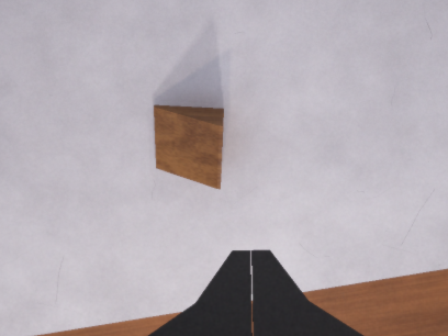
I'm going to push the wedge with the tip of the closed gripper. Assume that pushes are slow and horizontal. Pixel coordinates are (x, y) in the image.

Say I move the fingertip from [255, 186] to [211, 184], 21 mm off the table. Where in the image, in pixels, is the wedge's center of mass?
[197, 145]

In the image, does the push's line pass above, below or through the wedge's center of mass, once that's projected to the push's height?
Below it

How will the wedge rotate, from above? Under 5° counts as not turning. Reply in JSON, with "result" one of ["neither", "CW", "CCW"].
{"result": "CW"}
